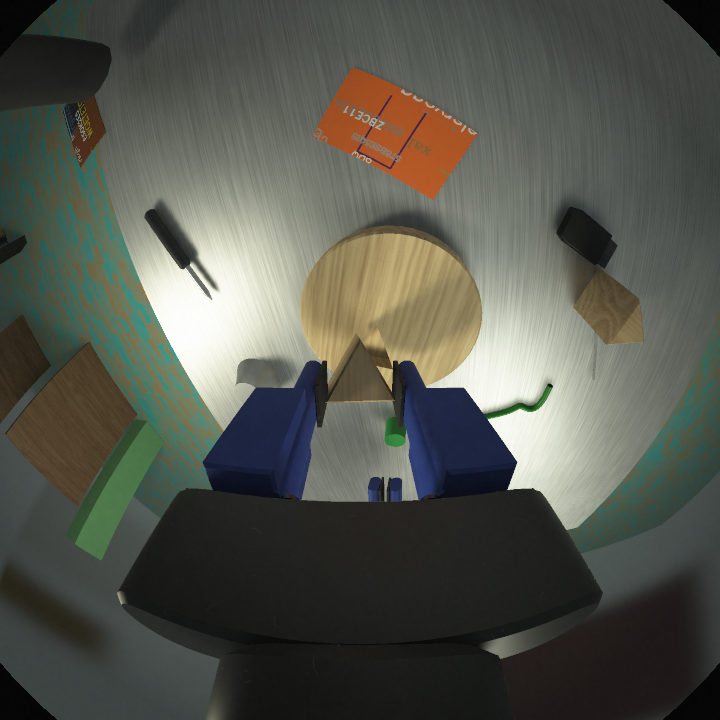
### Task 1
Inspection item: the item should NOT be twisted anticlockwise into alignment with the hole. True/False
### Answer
True

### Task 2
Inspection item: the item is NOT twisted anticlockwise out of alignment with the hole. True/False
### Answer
False

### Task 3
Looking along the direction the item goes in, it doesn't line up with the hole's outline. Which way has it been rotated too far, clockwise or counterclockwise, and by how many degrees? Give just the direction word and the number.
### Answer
counterclockwise 12

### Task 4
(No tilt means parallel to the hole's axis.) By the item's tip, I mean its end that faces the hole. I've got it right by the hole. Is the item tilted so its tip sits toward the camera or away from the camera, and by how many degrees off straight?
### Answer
Tip away from the camera, 30°

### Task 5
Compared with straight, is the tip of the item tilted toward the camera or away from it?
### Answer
The tip is tilted 30° away from the camera.

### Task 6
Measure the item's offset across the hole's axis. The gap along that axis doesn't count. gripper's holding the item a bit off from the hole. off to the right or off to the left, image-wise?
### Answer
to the left

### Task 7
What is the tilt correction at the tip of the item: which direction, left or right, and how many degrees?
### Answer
Right, 5°

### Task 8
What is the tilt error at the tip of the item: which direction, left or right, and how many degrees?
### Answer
Left, 5°

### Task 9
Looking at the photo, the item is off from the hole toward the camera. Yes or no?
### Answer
No

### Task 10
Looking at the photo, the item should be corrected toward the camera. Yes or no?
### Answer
Yes

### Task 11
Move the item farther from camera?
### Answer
No
